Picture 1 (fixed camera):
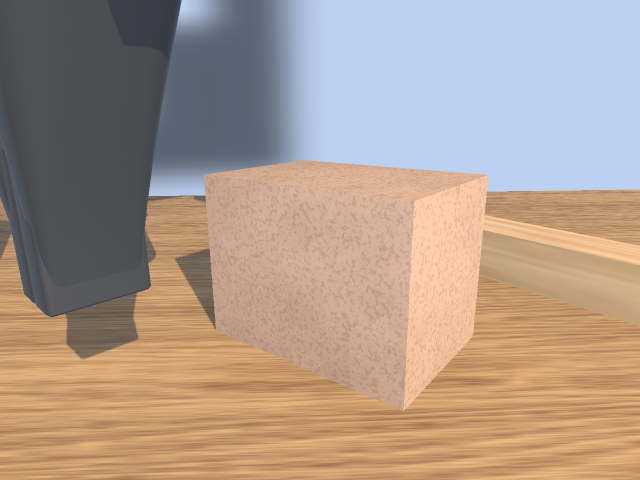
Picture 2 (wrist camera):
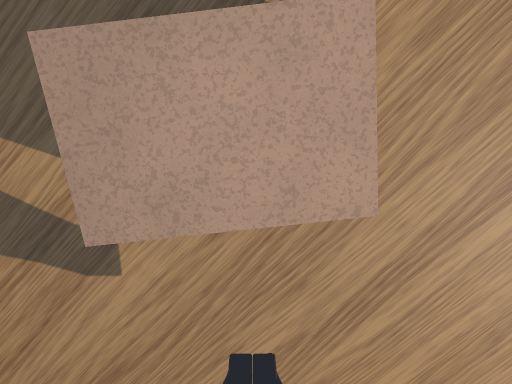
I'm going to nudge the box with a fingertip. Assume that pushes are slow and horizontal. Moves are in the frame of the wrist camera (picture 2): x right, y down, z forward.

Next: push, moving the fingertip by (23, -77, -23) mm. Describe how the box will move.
It slides, and turns counterclockwise by about 30° (seen from above).

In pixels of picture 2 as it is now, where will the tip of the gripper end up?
(331, 151)
